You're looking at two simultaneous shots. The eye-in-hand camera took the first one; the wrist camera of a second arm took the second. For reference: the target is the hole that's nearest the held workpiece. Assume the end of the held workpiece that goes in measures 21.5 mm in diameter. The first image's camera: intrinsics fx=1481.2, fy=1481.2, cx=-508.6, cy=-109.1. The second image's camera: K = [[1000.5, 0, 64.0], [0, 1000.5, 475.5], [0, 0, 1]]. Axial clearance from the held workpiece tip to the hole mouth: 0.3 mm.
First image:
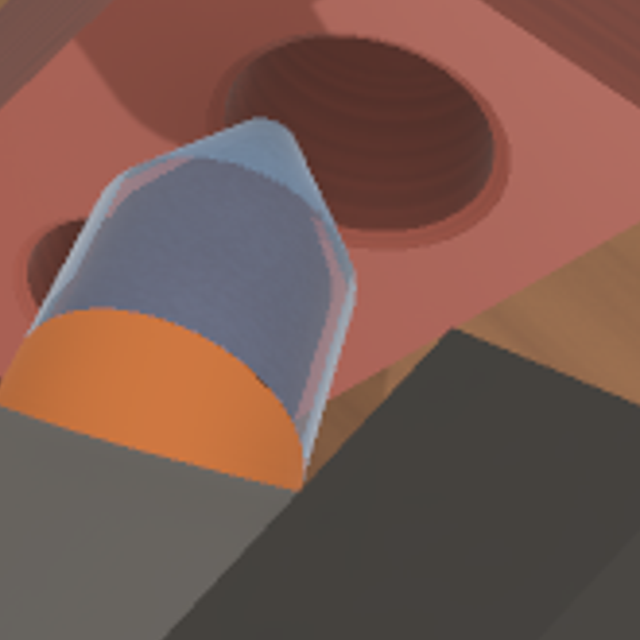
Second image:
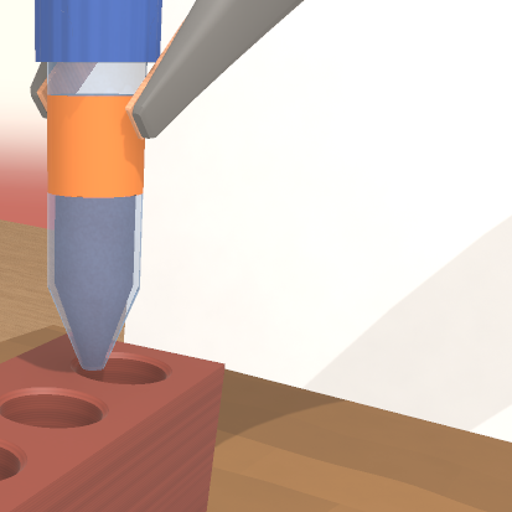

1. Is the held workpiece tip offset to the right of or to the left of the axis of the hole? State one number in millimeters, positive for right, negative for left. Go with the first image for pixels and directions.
-7

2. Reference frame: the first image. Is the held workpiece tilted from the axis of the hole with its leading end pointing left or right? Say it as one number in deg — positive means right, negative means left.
3

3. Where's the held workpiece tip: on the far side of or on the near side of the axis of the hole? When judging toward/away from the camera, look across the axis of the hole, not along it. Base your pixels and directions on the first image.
Far side
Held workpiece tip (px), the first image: (265, 142)
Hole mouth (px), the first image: (351, 143)
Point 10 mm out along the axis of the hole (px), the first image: (336, 209)
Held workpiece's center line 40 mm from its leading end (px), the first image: (153, 415)
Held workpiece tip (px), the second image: (92, 367)
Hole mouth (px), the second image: (121, 367)
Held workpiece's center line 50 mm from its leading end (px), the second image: (96, 149)
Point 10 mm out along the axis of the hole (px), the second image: (124, 327)
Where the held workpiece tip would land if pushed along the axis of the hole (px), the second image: (92, 368)
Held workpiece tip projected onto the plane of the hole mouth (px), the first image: (266, 140)
